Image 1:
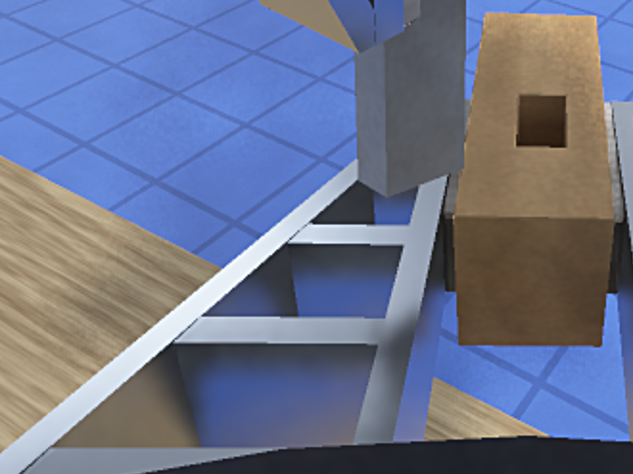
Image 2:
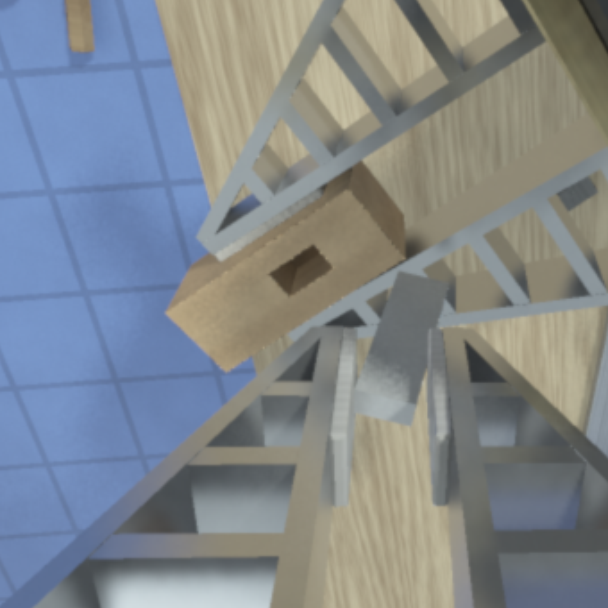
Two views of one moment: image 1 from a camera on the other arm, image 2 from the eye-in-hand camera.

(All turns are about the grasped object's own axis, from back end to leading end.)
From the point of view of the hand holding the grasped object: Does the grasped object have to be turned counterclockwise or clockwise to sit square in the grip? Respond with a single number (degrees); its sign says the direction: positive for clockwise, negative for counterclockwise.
-7.1
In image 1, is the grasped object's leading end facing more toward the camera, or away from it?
away
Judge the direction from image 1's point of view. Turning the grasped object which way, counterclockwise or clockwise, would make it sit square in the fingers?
counterclockwise
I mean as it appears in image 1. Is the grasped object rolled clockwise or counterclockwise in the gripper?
clockwise
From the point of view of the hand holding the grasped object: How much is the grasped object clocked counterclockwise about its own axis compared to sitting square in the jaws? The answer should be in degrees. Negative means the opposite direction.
-7.1
